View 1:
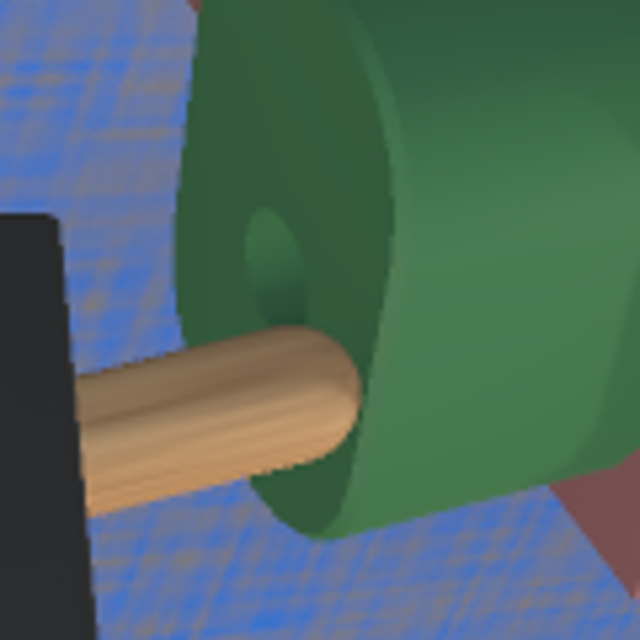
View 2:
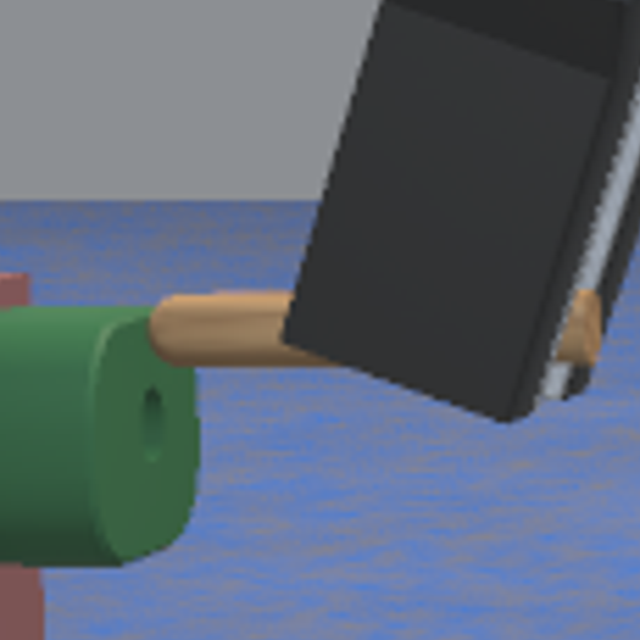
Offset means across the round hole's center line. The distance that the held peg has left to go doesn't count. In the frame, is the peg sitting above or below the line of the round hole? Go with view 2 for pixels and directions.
Above
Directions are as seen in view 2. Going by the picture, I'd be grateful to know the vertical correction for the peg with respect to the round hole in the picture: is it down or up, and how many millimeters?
Down, 8.5 mm
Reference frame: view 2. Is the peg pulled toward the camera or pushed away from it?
pulled
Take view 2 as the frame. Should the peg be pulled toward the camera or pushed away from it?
pushed
